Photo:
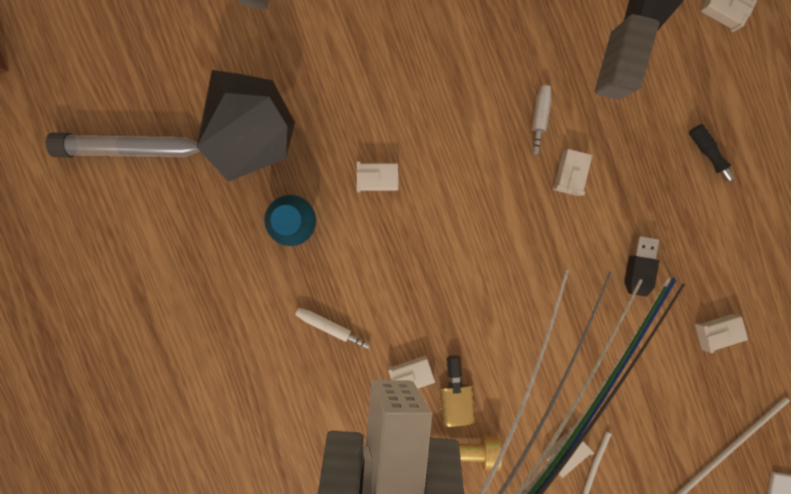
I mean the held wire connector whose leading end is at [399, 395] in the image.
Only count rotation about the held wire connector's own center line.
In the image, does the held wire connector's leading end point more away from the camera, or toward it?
toward
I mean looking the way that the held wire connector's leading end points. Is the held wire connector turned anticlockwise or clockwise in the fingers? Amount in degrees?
clockwise, 10 deg
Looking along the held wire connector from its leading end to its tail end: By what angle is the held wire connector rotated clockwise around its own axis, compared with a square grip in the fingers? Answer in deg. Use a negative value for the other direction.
-10
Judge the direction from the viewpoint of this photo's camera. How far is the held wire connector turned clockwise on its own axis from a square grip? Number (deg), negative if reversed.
-10
